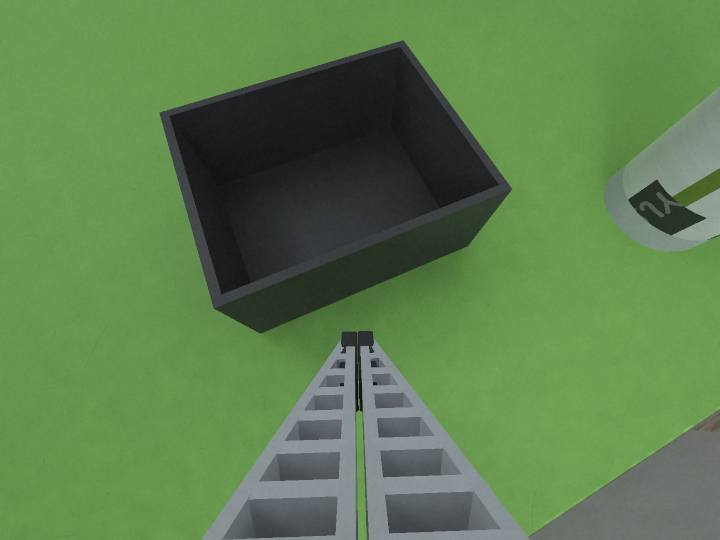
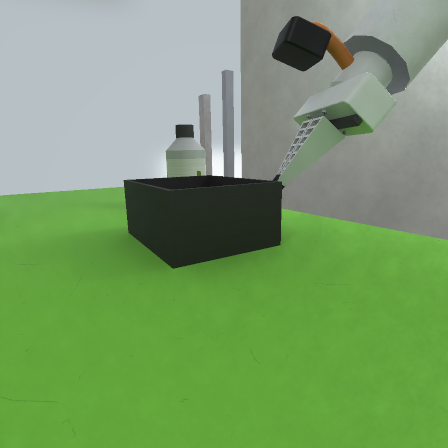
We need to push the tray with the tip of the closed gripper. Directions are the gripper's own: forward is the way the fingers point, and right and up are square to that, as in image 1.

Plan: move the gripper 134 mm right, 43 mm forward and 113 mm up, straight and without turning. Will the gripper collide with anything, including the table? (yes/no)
no

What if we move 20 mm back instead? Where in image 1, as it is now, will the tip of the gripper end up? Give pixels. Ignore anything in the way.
[358, 380]

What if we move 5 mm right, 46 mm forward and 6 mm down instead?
[366, 304]

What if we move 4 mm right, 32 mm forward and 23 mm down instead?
[366, 347]

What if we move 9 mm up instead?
[356, 322]

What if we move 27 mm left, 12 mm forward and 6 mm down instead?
[292, 343]

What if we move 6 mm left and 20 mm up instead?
[340, 294]
